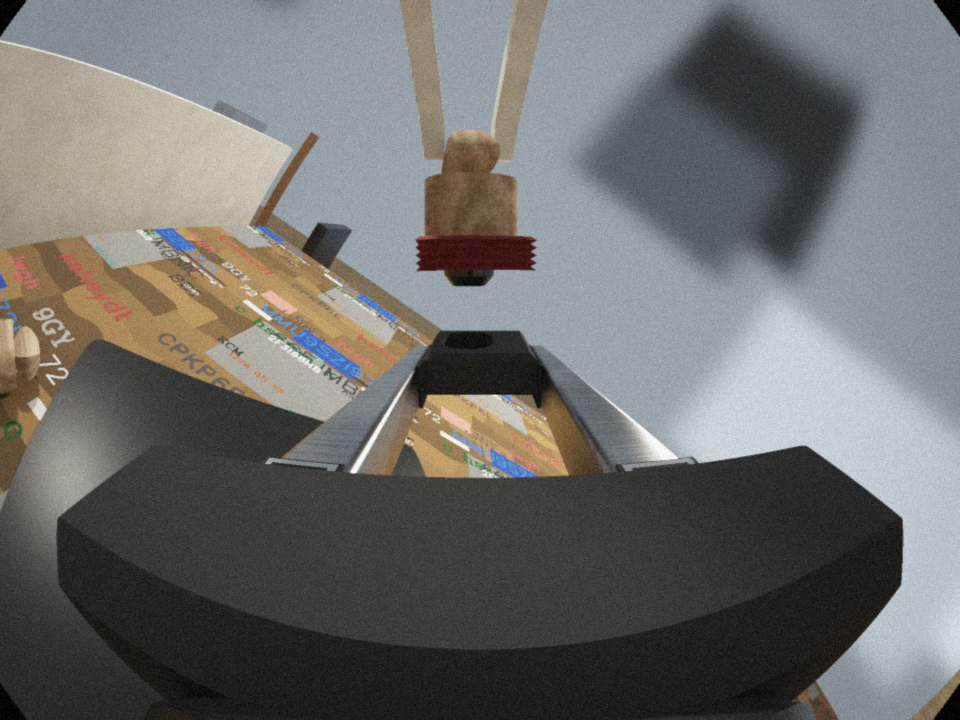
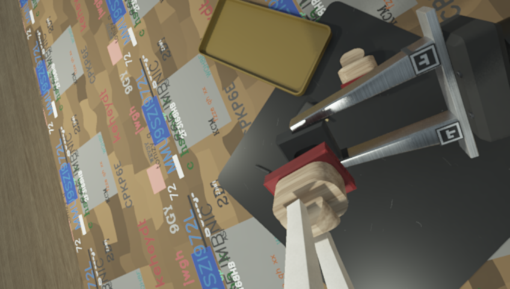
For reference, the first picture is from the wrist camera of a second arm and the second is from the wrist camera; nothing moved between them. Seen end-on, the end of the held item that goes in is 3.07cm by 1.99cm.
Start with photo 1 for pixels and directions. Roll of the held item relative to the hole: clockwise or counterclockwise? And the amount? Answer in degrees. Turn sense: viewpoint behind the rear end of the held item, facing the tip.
Counterclockwise, 8°

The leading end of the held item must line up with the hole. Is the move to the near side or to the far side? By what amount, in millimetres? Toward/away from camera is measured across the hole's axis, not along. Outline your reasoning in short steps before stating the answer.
Photo 1: tip at (468, 284), hole at (468, 339)
Photo 2: tip at (308, 172), hole at (310, 156)
Let g be the gap along the axis, d the offset away from photo 1's camera, and s the offset to the right in photo 1
s ≈ 0.2 mm
In photo 1 it looks 23.4 mm out along the axis: 0.97 g + 0.23 d = 23.4
In photo 2 it looks -2.3 mm across the axis (right is positive): -0.9 d - 0.44 s = -2.3
Solving: g = 23.5 mm, d = 2.5 mm
Answer: Near side, 2.5 mm

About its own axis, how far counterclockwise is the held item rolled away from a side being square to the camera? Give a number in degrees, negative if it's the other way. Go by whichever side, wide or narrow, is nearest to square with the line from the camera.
7

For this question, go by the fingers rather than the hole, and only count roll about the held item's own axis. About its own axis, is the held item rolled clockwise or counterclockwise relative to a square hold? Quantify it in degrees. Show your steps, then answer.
Across its tip, its midline runs from (452, 285) to (483, 284)
Square in the fingers, that would run from (452, 285) to (483, 284)
So it's rolled about 0°
Answer: 0°

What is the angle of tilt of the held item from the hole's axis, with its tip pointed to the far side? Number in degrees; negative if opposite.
0
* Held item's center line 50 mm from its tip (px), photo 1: (467, 169)
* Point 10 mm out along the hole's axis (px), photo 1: (467, 316)
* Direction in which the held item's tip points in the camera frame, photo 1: [0.00, 0.96, 0.28]
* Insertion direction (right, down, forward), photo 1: [0.00, 0.96, 0.28]
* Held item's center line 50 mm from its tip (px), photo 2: (309, 215)
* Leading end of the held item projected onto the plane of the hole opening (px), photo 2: (308, 157)
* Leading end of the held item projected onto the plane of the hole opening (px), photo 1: (468, 338)
